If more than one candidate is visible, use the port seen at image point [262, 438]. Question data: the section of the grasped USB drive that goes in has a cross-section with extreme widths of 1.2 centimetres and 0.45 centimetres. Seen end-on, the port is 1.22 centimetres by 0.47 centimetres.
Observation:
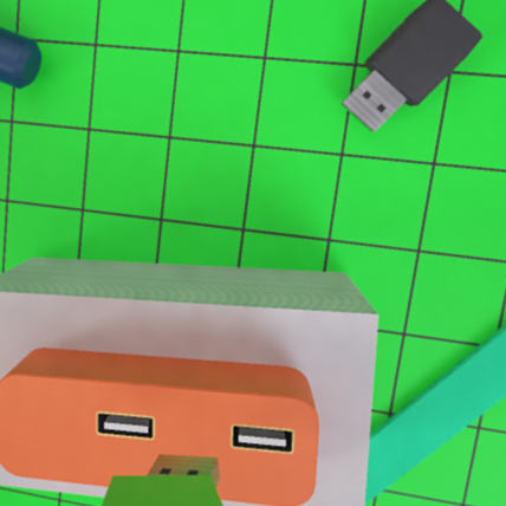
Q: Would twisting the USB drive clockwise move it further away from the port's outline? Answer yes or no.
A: No
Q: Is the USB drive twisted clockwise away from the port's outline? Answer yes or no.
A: No
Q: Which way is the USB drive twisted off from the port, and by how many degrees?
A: Counterclockwise, 10°
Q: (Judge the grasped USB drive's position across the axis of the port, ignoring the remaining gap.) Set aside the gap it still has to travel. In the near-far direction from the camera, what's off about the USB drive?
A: It's too far from the camera.
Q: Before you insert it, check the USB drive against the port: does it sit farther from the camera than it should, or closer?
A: Farther
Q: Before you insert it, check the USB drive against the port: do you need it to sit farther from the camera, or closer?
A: Closer
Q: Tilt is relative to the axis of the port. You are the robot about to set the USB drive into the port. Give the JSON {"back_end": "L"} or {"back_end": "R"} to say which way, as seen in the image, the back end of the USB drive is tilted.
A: {"back_end": "L"}
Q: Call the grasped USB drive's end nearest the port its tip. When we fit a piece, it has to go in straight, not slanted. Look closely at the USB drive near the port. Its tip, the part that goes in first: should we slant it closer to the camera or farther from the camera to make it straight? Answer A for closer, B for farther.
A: B
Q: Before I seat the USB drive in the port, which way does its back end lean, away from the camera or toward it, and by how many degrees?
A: Away from the camera, by 4 degrees.
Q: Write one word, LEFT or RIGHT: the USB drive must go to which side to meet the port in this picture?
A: RIGHT
